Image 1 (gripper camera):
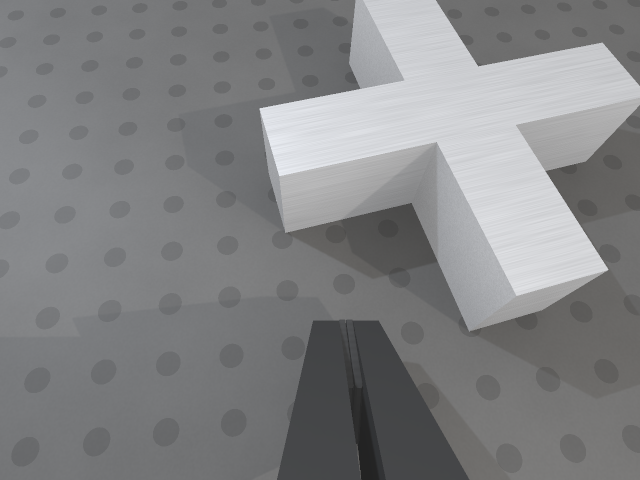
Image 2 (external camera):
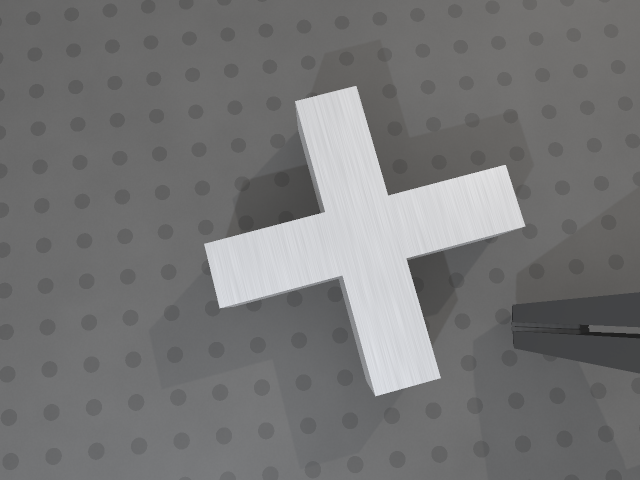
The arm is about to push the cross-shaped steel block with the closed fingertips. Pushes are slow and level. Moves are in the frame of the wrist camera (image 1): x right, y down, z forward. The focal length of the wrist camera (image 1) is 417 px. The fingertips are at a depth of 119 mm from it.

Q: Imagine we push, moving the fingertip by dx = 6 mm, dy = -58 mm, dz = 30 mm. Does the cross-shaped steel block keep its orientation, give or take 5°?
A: No
